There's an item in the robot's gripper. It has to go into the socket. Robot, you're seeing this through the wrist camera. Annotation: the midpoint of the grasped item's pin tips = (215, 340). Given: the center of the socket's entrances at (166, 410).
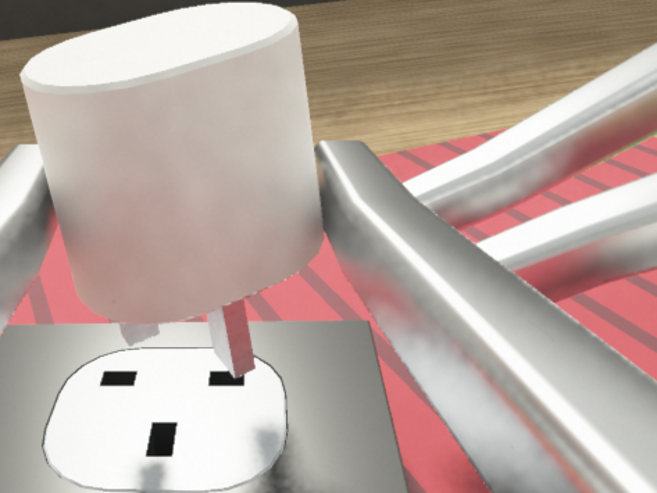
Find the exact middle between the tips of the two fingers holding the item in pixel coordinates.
(188, 177)

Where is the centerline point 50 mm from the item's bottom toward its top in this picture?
(166, 81)

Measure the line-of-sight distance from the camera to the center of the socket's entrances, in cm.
15.6 cm

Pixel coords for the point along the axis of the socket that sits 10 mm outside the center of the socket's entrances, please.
(161, 365)

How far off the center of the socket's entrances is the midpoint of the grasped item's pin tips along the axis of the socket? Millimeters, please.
15.8 mm

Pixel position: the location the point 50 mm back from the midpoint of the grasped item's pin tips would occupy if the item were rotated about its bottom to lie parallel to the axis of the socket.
(193, 74)

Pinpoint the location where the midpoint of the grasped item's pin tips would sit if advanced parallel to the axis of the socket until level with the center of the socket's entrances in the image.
(221, 413)

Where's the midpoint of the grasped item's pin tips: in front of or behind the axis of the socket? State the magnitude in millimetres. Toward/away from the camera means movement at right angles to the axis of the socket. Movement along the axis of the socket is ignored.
in front, 2.2 mm

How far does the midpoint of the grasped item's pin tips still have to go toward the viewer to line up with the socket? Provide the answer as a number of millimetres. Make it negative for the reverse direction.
-2.2

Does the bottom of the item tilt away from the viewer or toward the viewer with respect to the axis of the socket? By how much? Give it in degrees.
away, 2 degrees

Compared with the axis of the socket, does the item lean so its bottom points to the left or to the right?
right

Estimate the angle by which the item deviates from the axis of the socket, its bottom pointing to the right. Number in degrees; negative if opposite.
5

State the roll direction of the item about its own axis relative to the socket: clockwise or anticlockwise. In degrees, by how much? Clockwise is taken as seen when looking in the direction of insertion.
anticlockwise, 29 degrees

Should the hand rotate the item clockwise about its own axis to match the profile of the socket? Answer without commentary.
yes
